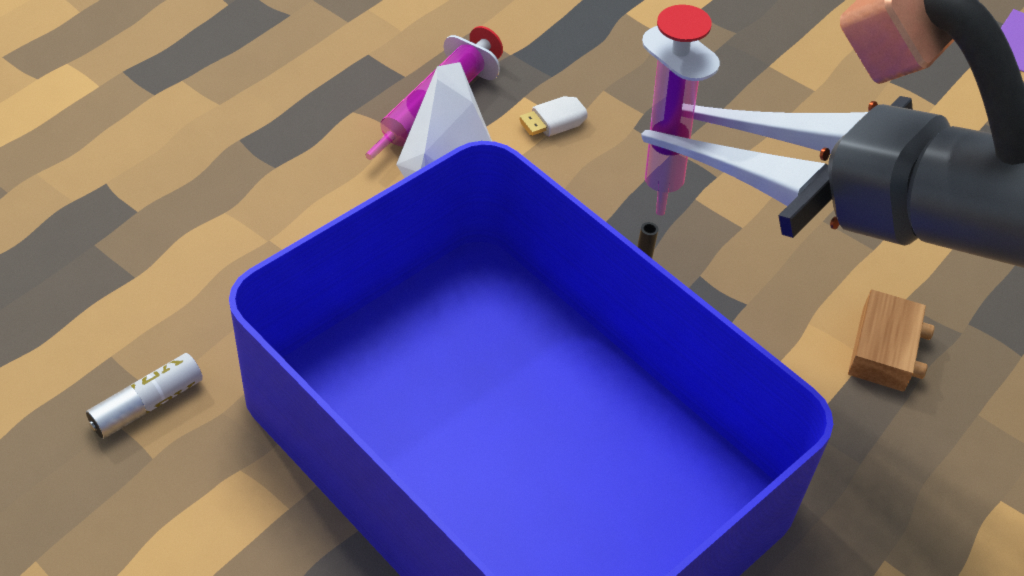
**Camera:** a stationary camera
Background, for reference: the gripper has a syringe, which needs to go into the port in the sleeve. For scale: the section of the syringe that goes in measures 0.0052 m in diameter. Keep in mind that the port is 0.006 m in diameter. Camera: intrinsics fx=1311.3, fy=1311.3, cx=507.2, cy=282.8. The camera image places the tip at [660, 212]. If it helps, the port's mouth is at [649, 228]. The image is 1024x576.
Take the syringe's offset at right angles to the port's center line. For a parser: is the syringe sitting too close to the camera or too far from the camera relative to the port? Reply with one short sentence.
It is too close to the camera.

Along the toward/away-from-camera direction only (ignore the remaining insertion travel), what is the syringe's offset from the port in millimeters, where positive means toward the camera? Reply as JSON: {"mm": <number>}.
{"mm": 1.5}

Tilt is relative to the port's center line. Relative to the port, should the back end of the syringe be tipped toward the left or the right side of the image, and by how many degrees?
Toward the right side, 3 degrees

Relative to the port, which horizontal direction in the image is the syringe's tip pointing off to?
Right

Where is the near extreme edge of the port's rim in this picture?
[648, 233]

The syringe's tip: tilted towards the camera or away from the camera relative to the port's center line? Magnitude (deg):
1 degree away

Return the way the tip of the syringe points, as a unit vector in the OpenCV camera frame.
[0.00, 0.64, 0.77]

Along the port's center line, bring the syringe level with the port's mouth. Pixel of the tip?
[656, 232]

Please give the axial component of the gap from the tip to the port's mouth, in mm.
13.7
